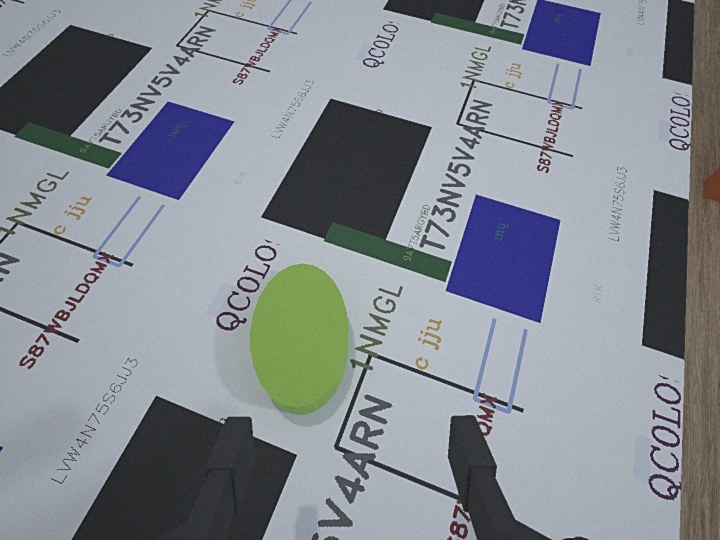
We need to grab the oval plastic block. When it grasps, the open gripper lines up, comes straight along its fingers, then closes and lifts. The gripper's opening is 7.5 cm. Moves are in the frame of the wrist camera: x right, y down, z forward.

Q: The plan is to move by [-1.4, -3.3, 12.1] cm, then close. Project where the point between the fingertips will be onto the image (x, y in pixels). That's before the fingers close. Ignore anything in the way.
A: [334, 318]

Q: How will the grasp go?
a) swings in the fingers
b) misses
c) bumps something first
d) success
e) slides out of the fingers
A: c

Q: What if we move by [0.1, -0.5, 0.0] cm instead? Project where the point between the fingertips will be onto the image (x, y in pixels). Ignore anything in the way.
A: [354, 423]

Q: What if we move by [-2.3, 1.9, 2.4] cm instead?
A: [301, 460]

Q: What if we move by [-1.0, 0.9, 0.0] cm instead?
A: [324, 460]

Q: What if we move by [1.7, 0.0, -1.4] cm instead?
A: [398, 453]

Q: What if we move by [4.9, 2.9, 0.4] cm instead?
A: [477, 507]

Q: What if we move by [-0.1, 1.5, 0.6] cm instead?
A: [348, 470]

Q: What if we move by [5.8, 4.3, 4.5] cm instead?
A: [473, 490]

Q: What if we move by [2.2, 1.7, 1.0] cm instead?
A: [405, 470]
